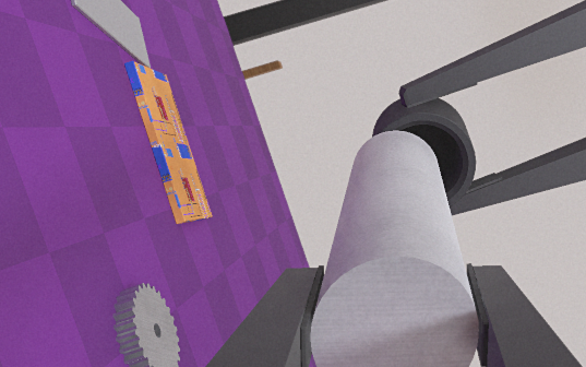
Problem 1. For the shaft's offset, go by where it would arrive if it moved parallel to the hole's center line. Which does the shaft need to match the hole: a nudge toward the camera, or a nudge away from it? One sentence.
It needs a nudge away from the camera.

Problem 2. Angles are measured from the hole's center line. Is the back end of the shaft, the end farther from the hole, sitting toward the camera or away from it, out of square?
Toward the camera

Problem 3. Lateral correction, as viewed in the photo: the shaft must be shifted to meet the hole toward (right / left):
Right

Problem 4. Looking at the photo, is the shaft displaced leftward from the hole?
Yes
